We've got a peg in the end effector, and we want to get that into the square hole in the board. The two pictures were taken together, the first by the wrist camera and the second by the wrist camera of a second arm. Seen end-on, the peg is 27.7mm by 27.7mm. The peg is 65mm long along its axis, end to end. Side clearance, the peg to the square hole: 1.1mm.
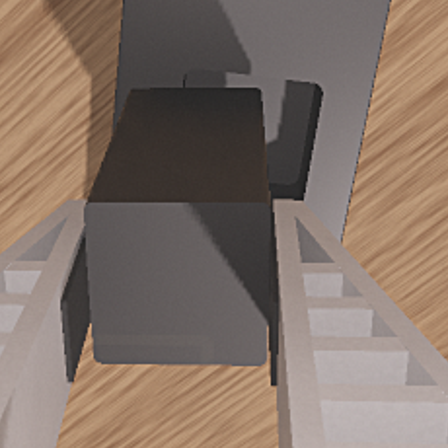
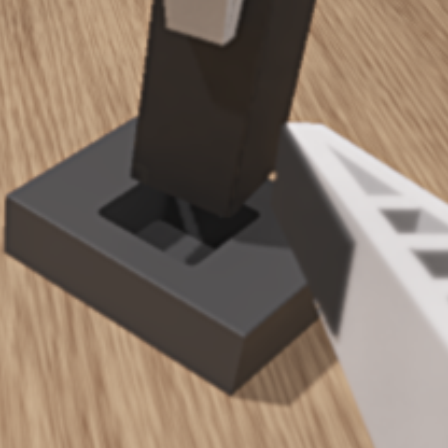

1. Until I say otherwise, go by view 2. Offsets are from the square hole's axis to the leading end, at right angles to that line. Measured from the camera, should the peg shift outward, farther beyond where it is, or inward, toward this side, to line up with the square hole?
Inward

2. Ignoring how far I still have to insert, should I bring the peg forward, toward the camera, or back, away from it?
I should bring it forward.

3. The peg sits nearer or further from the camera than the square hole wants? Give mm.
Further, 9.6 mm.

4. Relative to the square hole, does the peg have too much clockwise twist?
No.

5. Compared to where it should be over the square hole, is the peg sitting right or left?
right
